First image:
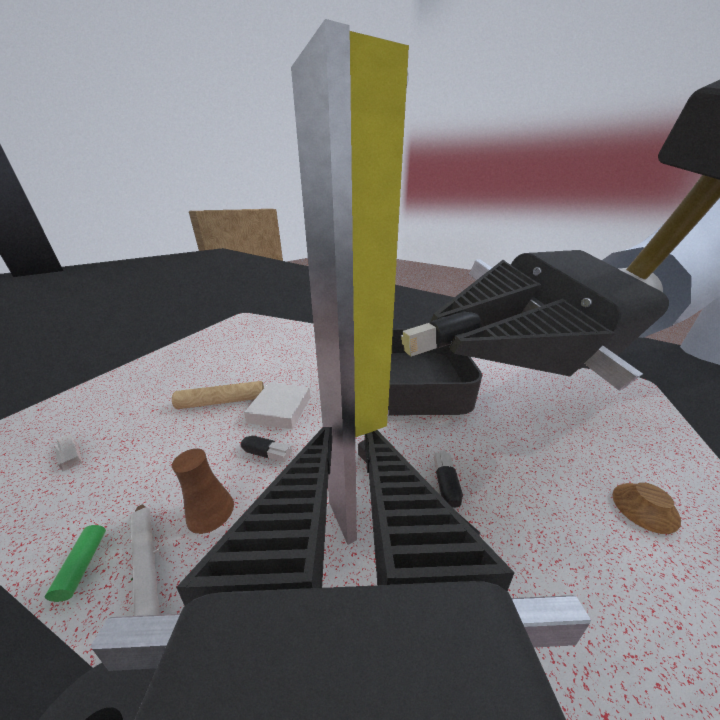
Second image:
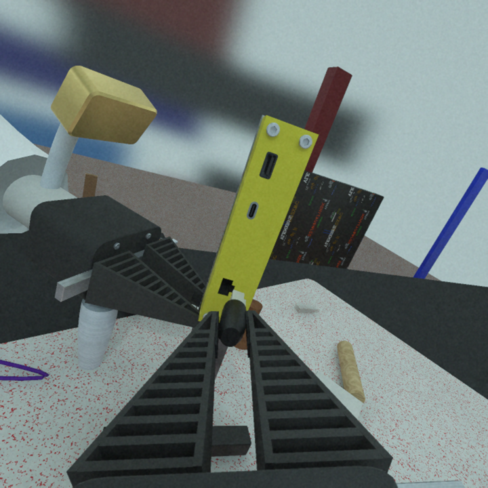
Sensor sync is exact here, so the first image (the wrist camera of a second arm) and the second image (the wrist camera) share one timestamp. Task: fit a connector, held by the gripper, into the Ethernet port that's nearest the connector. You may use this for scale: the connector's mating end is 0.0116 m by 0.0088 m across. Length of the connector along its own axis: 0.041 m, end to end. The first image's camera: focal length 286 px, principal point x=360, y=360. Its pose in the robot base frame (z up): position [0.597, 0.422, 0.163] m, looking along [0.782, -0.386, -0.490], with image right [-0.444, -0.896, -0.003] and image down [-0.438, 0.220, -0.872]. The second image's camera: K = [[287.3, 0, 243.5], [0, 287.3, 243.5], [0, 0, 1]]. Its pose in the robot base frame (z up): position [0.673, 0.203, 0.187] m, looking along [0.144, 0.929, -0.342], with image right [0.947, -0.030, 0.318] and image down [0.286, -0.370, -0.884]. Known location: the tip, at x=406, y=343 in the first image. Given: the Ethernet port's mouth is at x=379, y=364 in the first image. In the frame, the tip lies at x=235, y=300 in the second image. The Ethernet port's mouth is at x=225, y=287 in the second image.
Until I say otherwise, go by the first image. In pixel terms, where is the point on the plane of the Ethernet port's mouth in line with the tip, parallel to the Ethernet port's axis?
x=373, y=351

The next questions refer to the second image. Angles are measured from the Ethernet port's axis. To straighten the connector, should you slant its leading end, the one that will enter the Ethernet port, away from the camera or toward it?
toward

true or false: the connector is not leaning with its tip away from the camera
false

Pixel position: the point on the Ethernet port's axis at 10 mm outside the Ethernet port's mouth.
x=224, y=295

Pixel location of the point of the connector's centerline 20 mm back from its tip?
x=233, y=315

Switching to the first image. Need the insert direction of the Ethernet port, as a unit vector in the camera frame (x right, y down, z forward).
[-0.90, 0.22, -0.39]

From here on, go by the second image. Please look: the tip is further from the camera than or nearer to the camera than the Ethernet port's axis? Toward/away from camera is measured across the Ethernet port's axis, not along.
nearer

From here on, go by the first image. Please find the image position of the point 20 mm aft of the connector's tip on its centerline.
x=441, y=332

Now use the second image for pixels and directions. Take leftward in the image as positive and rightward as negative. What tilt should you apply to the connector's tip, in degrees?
3°

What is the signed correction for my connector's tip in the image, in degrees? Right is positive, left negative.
-3°

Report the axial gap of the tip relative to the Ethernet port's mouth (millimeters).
18.6

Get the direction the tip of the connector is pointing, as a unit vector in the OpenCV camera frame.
[0.02, -0.20, 0.98]

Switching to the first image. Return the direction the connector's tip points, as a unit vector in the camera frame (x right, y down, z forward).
[-0.93, 0.30, -0.22]

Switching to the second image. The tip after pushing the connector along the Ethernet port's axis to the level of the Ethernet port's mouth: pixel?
x=235, y=284

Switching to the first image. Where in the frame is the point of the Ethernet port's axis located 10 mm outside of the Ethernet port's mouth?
x=397, y=359

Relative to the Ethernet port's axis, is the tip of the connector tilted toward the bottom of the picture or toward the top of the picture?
down
